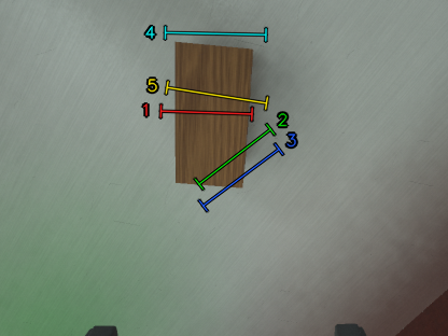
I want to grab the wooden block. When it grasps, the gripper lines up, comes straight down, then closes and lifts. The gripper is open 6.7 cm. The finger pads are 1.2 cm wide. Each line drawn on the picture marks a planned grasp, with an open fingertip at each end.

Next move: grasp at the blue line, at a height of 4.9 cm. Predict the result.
It slips out as the fingers close.
